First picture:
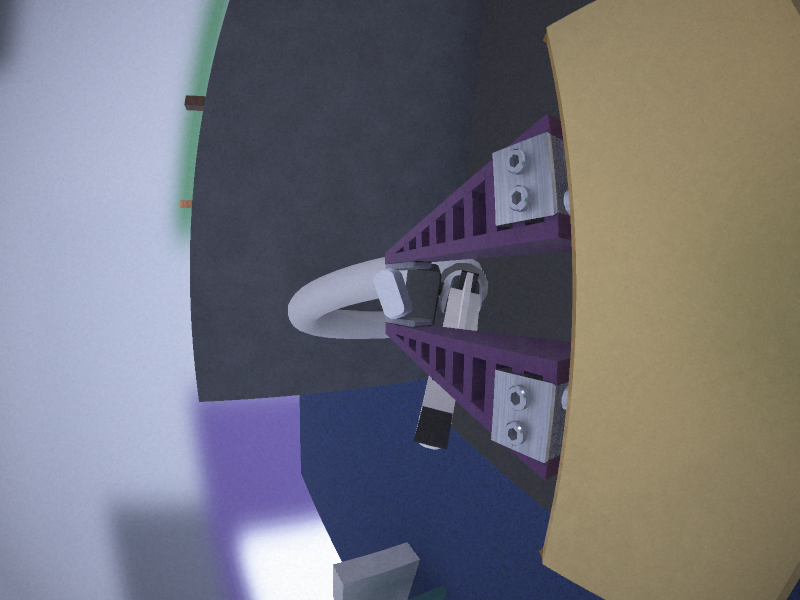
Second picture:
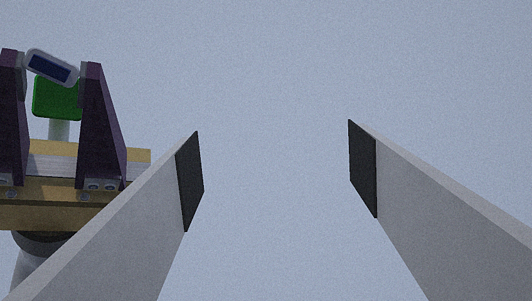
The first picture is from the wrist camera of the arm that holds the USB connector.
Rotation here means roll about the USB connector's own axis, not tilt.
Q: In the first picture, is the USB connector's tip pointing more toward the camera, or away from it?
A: Away
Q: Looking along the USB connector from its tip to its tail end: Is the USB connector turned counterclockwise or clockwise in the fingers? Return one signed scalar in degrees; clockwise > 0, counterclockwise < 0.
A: 19
